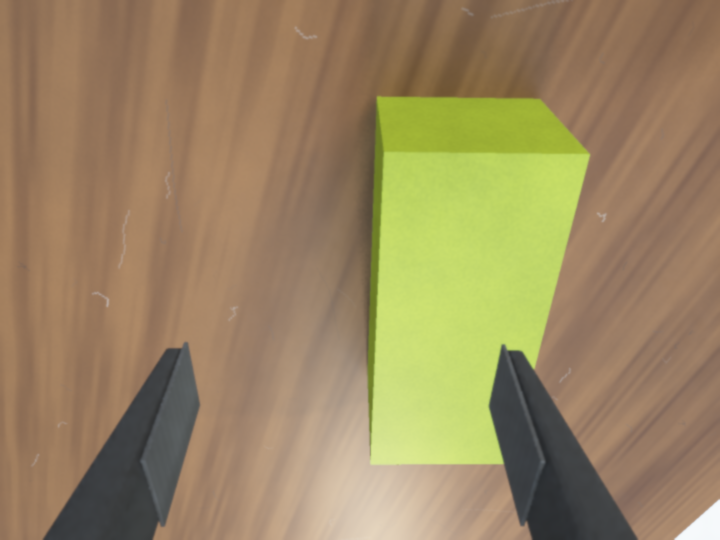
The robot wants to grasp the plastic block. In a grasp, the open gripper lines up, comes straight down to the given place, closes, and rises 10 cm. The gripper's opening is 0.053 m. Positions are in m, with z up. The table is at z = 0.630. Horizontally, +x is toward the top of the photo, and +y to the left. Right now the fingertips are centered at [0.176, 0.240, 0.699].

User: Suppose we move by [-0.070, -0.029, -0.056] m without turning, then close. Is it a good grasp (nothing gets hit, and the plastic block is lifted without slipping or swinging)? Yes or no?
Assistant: Yes

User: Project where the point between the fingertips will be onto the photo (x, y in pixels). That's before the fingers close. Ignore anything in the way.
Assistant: [439, 406]
